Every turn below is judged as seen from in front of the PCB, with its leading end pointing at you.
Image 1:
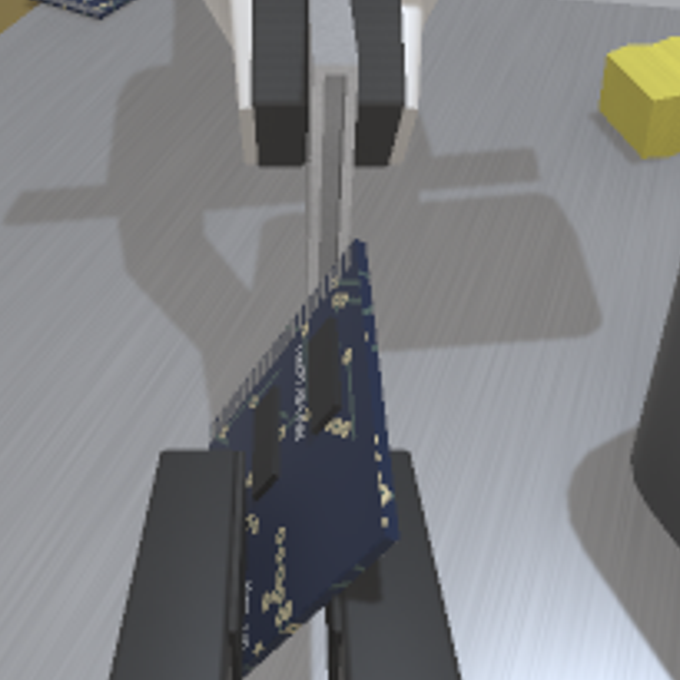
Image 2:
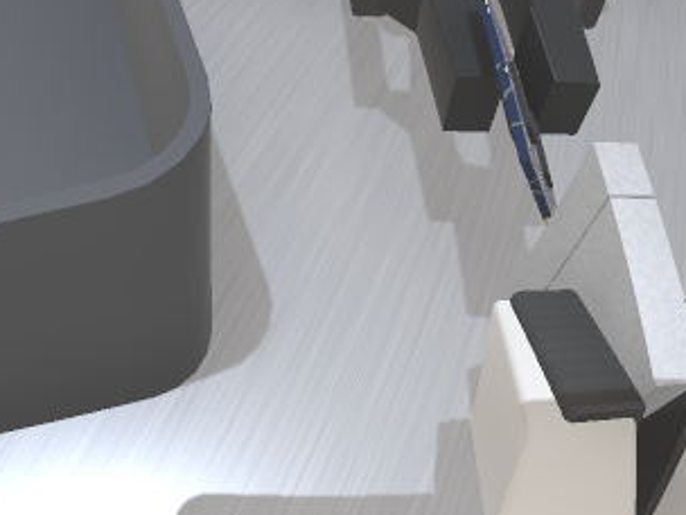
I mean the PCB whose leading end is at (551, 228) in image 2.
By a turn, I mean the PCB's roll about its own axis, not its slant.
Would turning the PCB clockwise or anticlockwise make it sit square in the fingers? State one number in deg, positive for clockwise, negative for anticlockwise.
29
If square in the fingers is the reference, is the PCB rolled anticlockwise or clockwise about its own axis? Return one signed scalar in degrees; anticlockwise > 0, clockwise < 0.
29
